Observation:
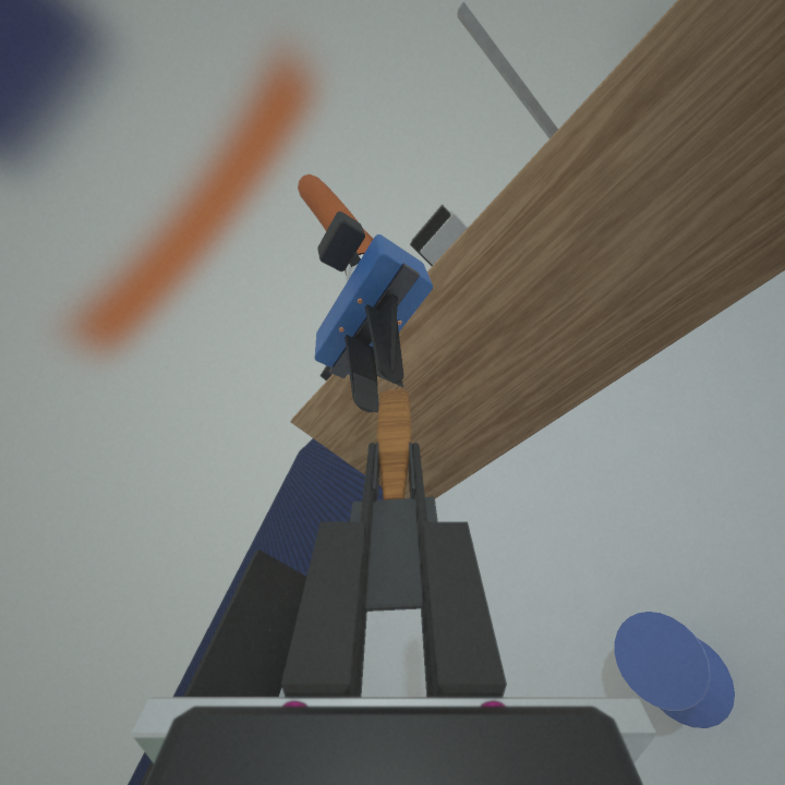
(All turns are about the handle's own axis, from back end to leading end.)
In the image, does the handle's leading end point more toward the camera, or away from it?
Away
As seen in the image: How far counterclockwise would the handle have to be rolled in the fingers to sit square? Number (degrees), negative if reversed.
-5
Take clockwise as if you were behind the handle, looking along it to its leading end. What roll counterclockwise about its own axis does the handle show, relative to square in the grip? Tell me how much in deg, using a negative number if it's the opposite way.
5
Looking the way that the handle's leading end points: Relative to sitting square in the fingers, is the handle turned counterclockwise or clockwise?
Counterclockwise
